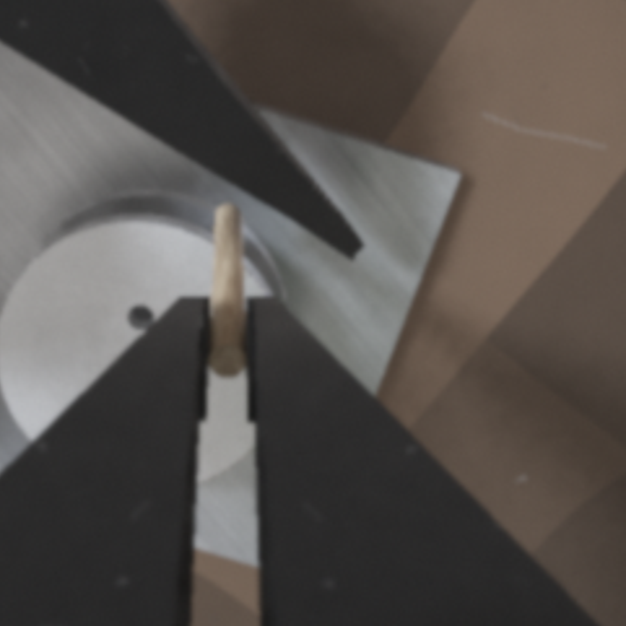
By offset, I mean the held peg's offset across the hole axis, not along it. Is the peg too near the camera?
Yes
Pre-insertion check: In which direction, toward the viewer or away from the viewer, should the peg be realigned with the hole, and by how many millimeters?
Away from the viewer, 27.3 mm
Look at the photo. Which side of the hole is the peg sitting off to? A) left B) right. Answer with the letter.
B
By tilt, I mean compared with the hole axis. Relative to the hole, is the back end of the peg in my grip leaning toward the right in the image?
Yes
